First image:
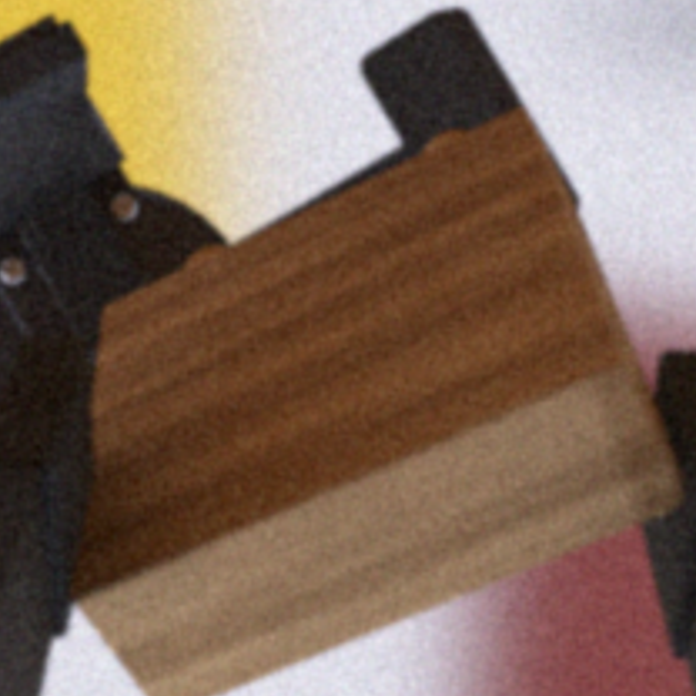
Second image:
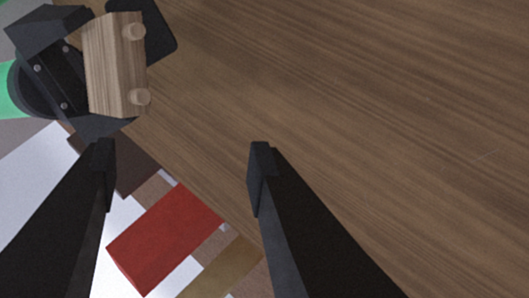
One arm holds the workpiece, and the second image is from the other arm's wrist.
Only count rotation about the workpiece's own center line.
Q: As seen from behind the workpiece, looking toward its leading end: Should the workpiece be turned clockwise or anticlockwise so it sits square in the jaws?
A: Clockwise
